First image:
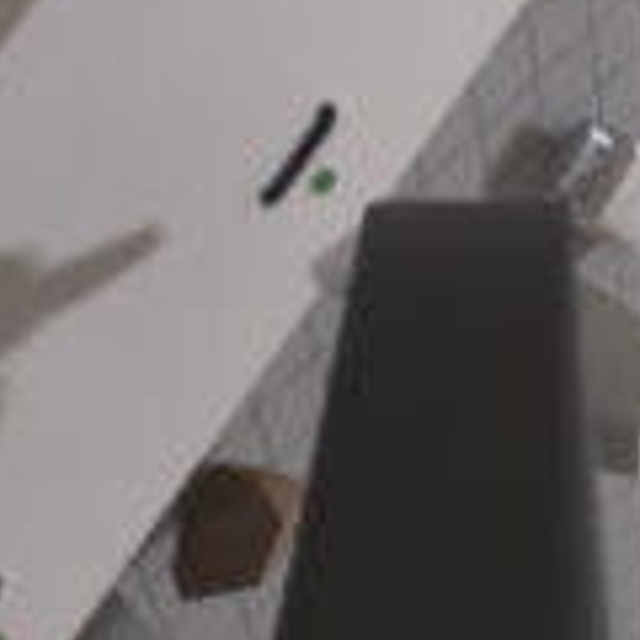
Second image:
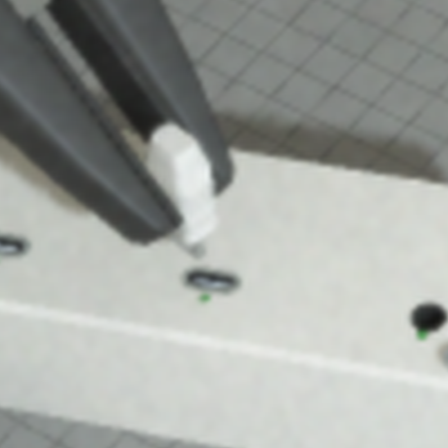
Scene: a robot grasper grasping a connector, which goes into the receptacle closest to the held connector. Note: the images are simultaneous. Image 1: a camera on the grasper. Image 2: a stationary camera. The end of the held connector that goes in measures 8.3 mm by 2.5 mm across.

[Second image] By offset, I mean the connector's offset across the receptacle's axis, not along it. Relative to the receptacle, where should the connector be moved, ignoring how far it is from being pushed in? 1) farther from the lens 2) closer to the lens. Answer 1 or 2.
2
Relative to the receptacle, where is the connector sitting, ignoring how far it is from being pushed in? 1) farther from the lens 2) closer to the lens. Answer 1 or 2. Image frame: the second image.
1
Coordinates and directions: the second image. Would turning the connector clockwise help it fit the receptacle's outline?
No.
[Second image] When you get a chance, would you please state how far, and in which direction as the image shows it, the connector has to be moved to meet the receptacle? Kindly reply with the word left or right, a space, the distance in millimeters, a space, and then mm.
right 3.3 mm
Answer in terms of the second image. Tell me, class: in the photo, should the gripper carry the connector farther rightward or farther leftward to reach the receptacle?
It should carry it farther rightward.
